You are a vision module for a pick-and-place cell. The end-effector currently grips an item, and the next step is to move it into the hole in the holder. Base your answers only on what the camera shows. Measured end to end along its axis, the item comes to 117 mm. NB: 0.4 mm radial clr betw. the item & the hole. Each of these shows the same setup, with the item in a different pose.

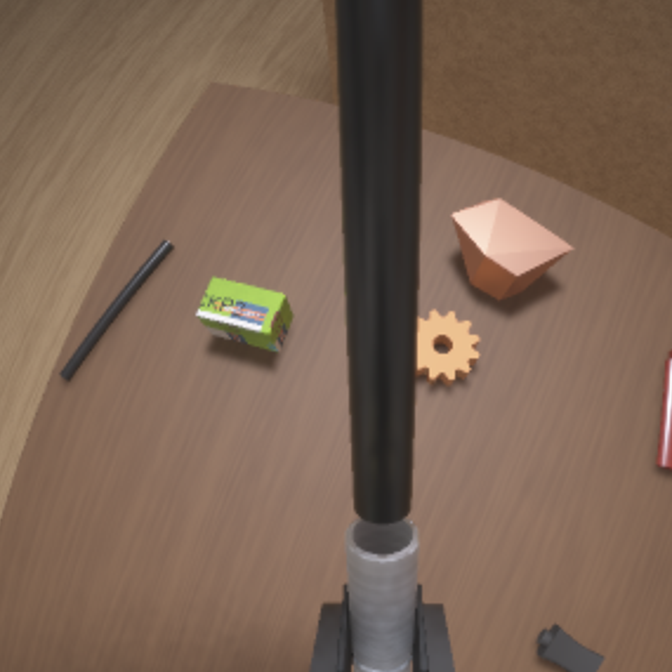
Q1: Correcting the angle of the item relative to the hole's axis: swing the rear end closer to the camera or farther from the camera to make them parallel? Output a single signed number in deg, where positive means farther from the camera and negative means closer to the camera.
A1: 0

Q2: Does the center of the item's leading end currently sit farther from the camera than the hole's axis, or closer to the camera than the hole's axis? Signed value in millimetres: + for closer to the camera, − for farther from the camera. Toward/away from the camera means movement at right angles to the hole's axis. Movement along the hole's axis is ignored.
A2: 0.0

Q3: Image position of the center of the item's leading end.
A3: (382, 505)

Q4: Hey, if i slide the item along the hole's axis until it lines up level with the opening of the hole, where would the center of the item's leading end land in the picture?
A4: (382, 533)

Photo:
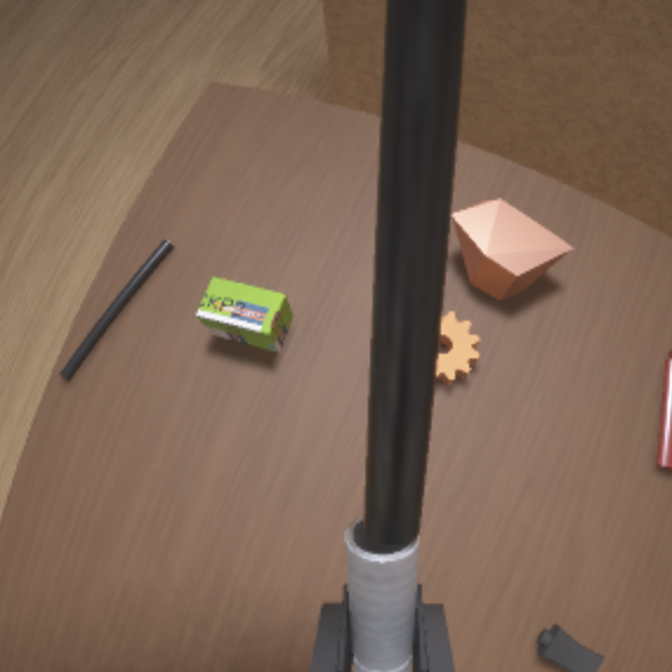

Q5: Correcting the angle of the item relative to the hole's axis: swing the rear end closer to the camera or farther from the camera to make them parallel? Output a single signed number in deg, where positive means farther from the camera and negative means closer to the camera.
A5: -5

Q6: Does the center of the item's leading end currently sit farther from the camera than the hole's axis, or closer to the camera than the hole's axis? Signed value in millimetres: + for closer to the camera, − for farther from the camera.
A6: +0.6

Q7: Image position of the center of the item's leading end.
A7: (391, 527)

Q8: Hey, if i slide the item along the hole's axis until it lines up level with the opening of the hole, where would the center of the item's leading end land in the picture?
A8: (391, 536)

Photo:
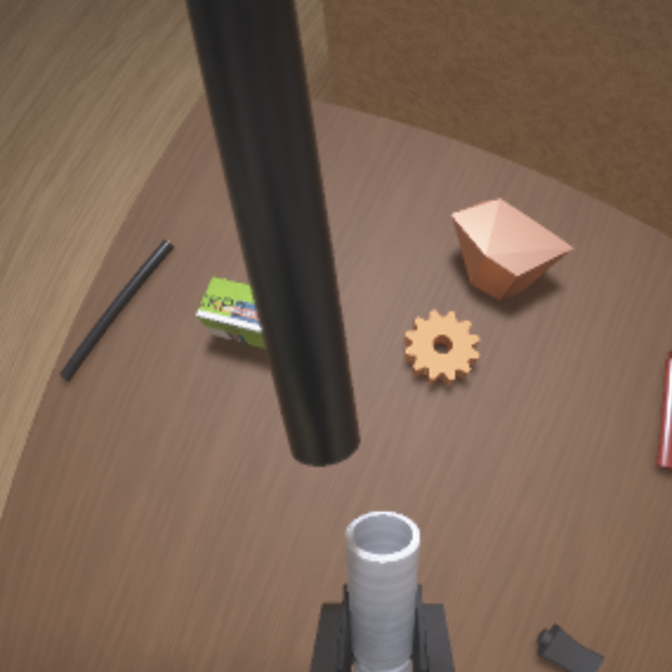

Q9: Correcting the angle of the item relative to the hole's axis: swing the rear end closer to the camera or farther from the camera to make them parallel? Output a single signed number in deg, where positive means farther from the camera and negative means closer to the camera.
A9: +6

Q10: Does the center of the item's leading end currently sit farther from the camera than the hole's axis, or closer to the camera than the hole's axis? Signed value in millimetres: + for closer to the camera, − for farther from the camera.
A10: +8.2

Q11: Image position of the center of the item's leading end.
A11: (325, 443)

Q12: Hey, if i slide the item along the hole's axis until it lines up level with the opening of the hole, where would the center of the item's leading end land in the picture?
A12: (334, 569)
